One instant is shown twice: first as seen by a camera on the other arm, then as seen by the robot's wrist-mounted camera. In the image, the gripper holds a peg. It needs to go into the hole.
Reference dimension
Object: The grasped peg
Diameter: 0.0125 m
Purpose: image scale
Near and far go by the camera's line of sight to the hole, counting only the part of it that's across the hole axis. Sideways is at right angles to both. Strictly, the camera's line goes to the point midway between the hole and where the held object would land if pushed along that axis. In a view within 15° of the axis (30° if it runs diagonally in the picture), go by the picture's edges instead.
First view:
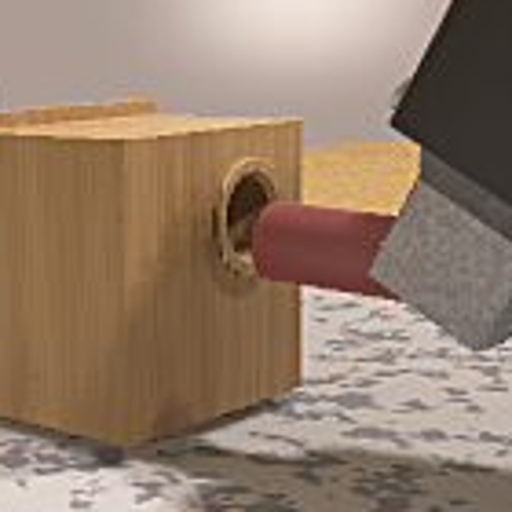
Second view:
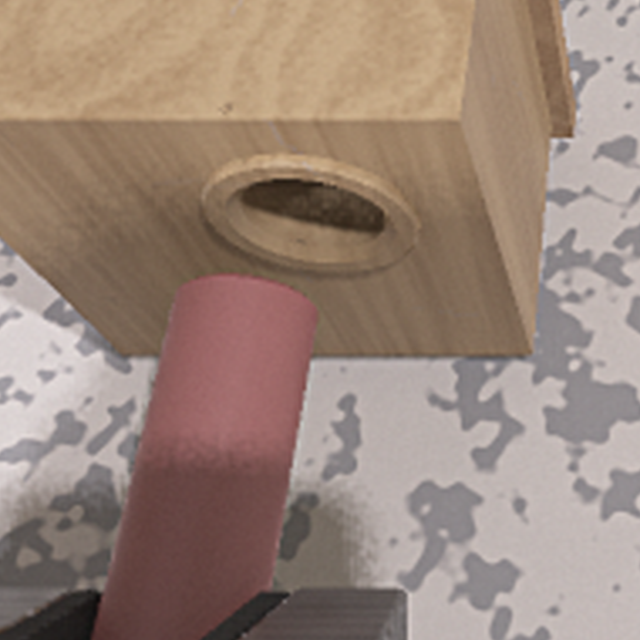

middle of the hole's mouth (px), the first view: (252, 216)
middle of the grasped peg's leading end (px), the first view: (270, 240)
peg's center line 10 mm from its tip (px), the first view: (327, 248)
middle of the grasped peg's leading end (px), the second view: (249, 300)
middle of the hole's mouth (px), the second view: (311, 223)
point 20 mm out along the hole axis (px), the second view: (270, 425)
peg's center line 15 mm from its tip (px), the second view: (216, 458)
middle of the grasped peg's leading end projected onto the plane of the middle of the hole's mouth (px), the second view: (263, 237)
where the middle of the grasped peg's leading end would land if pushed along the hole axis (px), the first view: (234, 236)

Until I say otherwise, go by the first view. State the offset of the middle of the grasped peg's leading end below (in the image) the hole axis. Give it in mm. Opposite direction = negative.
+3.5

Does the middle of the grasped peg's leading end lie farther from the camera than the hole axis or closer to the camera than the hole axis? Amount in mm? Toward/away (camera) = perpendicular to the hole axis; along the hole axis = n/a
4.9 mm closer

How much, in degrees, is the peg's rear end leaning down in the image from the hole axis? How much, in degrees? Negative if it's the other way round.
+2
